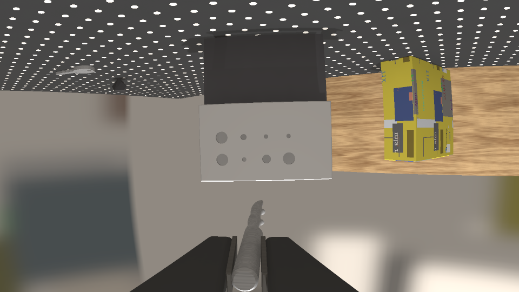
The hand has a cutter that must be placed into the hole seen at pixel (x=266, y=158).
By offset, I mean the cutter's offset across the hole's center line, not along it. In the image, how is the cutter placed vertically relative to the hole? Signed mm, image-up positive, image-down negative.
-9.7 mm
